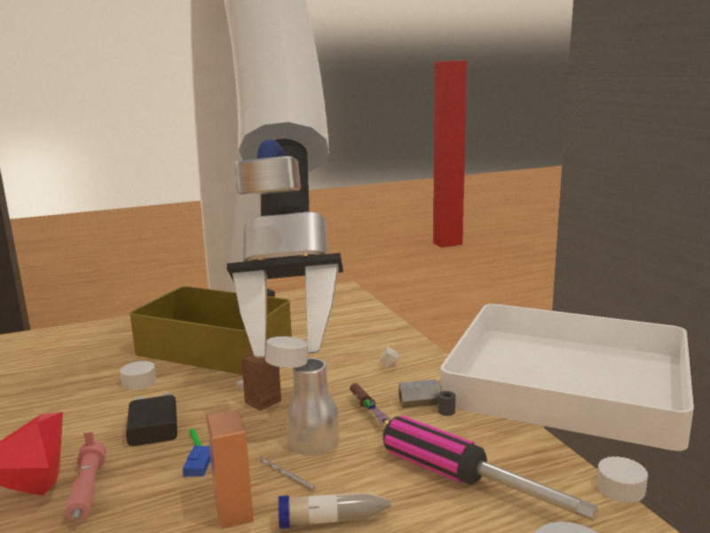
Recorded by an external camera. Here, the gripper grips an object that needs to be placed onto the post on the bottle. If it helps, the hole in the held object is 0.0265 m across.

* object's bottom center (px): (286,360)
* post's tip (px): (309,365)
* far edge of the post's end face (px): (309,358)
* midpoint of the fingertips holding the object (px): (286,354)
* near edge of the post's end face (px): (310,372)
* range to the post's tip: 48.6 cm
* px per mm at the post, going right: 1.4
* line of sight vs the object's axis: 71.8 degrees
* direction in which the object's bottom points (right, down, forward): [-0.09, 0.98, 0.16]
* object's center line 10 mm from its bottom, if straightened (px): (285,348)
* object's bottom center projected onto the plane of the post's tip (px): (286,365)
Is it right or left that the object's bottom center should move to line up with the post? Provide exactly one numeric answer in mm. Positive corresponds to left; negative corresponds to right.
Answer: -17.1
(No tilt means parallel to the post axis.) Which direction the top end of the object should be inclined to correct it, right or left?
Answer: It should be inclined to the left.
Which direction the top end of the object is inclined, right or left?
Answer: It is inclined to the right.
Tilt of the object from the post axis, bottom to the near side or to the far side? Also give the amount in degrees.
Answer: near side, 6.9 degrees
